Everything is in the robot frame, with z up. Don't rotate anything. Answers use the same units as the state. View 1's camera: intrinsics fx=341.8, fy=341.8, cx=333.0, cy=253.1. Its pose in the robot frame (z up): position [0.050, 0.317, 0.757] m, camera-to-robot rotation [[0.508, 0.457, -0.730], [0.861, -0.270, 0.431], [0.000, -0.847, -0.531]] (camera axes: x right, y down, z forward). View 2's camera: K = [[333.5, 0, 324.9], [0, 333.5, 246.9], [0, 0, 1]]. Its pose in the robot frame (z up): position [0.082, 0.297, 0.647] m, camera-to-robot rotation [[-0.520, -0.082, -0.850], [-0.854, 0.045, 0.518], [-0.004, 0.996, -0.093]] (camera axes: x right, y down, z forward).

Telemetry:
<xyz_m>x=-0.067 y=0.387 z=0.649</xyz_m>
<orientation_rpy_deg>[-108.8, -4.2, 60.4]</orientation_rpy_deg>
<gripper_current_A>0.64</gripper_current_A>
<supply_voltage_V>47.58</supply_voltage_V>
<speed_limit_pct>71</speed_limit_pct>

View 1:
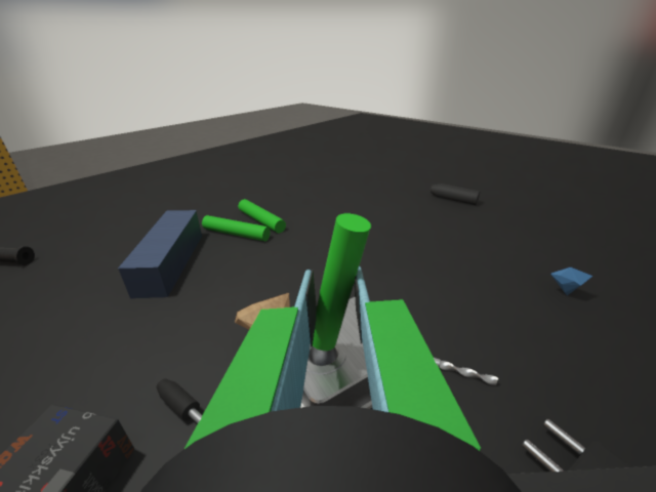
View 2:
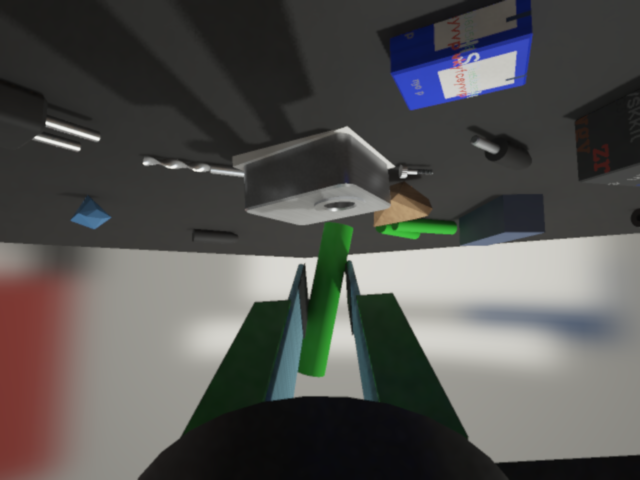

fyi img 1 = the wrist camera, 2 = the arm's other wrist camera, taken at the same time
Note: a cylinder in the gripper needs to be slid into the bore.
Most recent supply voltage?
47.58 V

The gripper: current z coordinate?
0.649
